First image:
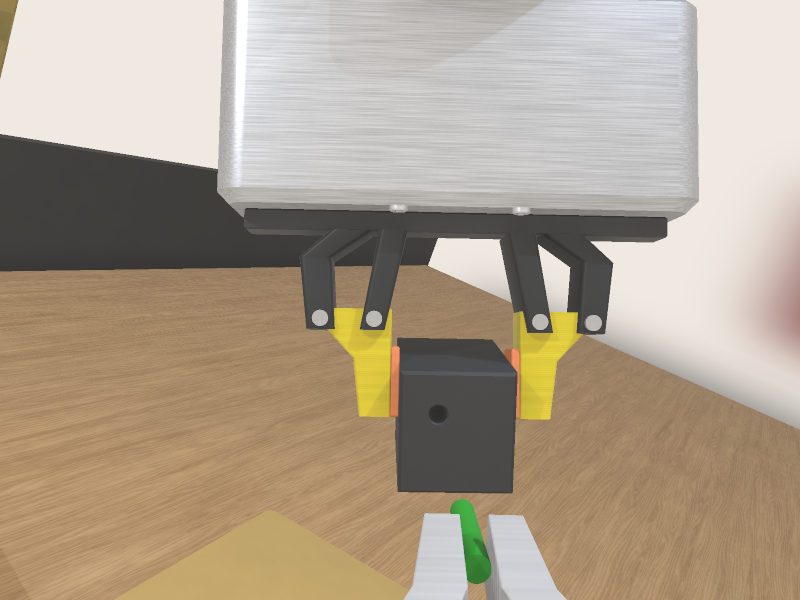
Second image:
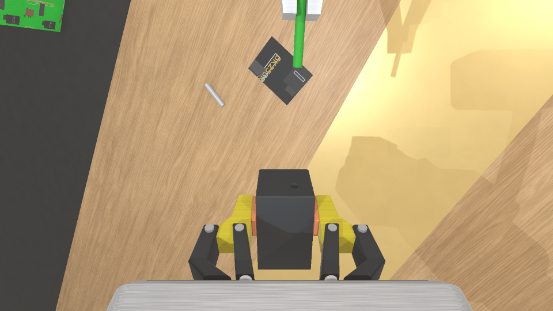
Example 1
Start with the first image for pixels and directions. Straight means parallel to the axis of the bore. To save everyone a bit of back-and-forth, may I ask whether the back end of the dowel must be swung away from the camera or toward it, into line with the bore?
Away
